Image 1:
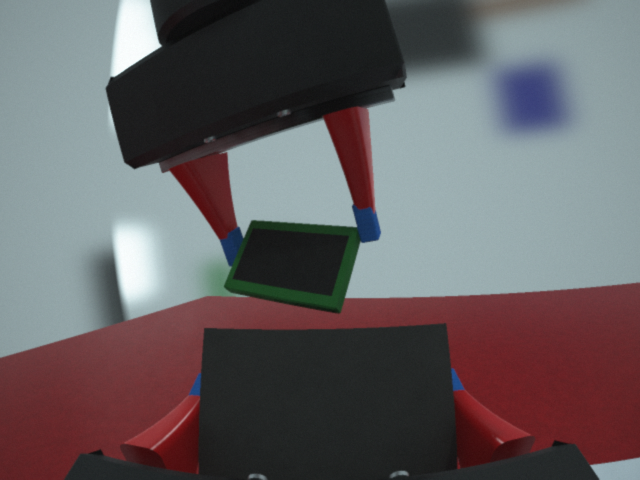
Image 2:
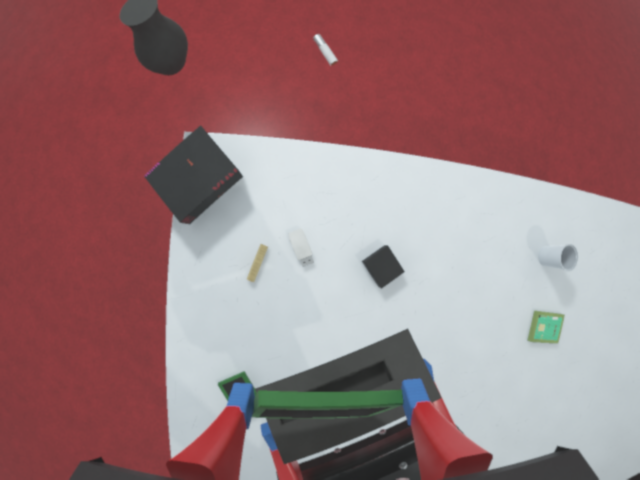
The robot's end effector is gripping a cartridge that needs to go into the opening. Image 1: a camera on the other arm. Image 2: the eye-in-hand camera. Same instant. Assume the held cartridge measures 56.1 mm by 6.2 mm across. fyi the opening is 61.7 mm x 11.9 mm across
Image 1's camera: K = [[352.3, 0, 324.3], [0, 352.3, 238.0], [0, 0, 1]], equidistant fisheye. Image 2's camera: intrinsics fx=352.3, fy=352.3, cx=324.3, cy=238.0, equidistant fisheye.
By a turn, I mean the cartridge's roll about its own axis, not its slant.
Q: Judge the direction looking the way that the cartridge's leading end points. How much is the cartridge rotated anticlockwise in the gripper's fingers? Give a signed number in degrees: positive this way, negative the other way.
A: 2

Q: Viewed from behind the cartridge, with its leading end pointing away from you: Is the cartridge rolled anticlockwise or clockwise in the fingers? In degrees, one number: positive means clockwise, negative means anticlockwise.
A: -2

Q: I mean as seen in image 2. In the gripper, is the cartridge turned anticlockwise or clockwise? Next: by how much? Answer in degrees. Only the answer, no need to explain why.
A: 2° anticlockwise
